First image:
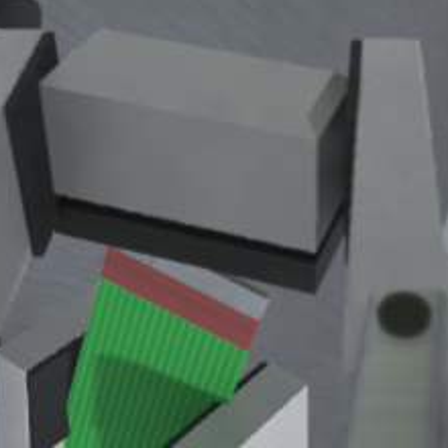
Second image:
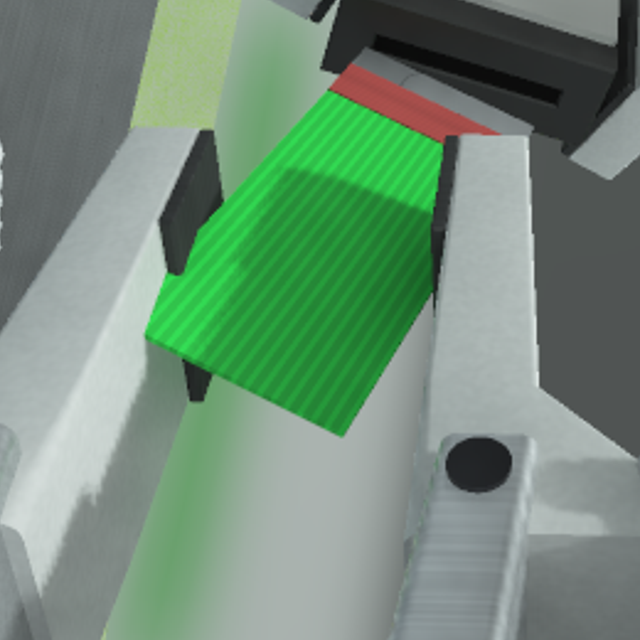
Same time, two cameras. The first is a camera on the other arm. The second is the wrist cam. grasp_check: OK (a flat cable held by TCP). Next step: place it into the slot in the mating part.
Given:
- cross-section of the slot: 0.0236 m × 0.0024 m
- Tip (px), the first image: (191, 258)
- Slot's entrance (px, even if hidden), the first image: (204, 231)
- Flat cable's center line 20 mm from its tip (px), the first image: (159, 360)
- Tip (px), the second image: (448, 90)
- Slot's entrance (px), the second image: (467, 71)
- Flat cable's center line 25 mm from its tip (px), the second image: (357, 210)
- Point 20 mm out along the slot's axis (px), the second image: (448, 180)
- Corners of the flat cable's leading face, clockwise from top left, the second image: (366, 46), (533, 126), (531, 133), (364, 54)
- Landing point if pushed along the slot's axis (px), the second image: (452, 66)
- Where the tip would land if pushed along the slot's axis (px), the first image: (190, 229)
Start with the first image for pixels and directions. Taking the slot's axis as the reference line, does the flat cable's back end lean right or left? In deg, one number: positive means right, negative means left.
-15
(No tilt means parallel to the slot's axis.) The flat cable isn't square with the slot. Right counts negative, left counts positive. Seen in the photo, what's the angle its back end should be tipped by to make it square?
-15°
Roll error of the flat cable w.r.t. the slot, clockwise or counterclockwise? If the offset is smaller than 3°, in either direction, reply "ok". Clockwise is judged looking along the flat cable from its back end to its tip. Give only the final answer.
ok
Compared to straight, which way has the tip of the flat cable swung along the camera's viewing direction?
Toward the camera
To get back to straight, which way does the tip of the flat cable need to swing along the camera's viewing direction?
Away from the camera
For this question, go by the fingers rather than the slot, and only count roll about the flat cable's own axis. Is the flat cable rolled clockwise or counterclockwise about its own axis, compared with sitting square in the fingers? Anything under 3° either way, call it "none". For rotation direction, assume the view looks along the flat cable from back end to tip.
Clockwise
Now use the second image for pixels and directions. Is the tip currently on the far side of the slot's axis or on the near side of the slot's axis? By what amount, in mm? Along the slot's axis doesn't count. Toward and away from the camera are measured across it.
0.4 mm to the near side
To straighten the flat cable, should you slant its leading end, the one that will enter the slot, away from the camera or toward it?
toward
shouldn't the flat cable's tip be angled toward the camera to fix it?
yes
